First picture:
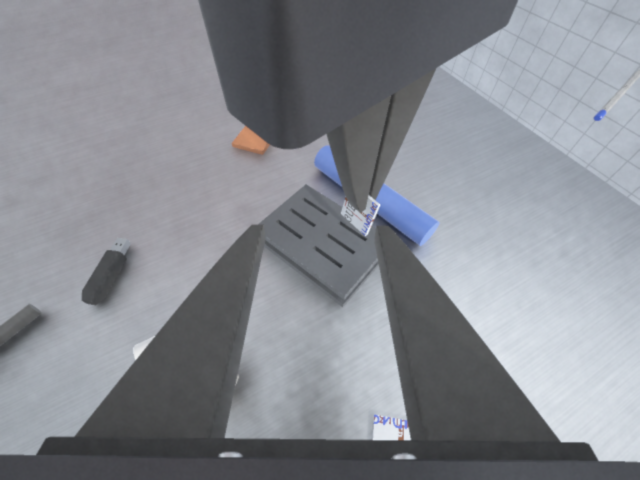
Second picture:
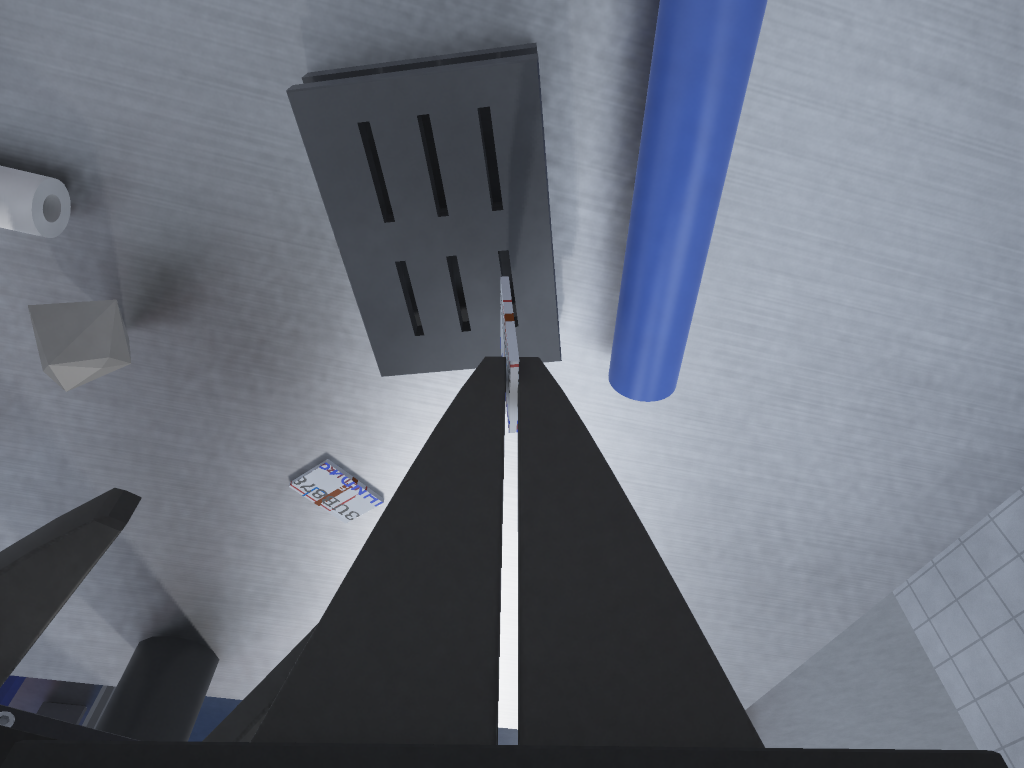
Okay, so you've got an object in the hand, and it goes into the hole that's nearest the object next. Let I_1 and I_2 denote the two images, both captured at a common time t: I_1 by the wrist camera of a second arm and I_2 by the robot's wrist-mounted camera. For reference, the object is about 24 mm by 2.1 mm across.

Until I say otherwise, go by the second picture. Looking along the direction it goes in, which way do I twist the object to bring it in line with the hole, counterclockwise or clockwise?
Twist it 7° counterclockwise.

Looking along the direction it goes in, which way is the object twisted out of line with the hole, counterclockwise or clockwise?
It's twisted 7° clockwise out of line.

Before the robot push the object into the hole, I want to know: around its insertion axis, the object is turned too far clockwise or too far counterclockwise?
Too far clockwise

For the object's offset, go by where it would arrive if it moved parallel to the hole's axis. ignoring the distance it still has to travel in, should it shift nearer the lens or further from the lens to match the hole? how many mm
nearer the lens, 1.1 mm

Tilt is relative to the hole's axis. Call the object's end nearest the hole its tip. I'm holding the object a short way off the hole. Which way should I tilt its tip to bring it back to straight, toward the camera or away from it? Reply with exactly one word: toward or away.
away

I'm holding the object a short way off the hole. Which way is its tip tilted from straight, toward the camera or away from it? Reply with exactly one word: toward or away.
toward

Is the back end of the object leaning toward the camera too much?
No

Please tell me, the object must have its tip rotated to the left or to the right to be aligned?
To the right.

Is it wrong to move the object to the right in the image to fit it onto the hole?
No

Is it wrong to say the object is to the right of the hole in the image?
Yes
